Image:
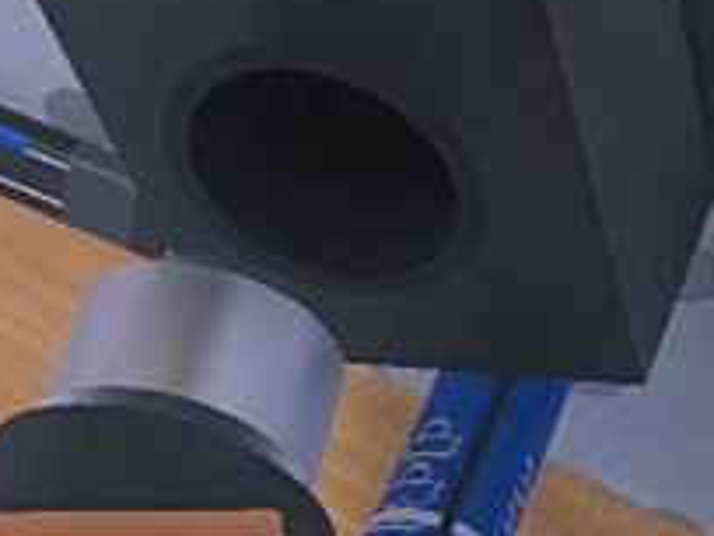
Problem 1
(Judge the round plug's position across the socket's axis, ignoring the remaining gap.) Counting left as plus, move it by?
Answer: -1.8 mm
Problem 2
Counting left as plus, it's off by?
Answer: 1.8 mm
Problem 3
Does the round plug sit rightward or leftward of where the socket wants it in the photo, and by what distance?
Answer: Leftward, 1.8 mm
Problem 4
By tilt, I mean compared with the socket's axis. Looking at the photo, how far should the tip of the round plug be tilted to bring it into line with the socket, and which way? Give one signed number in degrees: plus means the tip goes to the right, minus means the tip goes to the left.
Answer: 8°
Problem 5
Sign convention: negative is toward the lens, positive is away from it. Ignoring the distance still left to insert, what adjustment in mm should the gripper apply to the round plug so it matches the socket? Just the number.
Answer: -3.1
